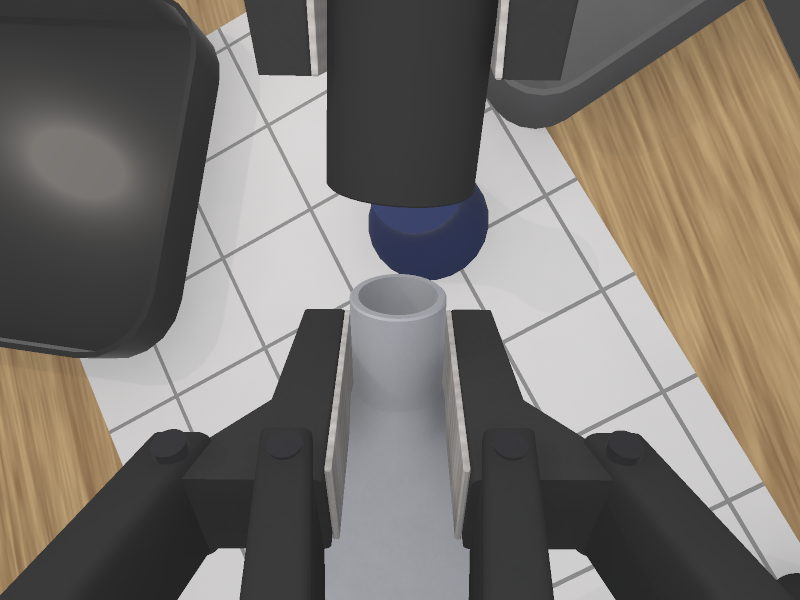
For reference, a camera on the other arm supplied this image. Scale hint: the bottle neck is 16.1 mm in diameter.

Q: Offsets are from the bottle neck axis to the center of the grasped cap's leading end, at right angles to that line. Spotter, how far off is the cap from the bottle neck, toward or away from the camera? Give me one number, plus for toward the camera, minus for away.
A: -4.2 mm
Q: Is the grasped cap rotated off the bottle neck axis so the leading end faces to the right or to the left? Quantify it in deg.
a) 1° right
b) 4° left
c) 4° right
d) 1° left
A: b
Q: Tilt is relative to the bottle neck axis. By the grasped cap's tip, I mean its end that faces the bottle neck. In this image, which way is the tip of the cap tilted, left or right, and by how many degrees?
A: Left, 4 degrees
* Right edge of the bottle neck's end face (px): (446, 294)
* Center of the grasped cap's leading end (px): (400, 186)
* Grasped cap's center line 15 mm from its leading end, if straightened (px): (400, 83)
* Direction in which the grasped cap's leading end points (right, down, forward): [-0.07, 0.89, 0.45]
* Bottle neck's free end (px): (398, 294)
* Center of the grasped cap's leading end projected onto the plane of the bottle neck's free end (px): (399, 283)
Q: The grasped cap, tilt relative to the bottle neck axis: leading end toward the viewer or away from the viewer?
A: Toward
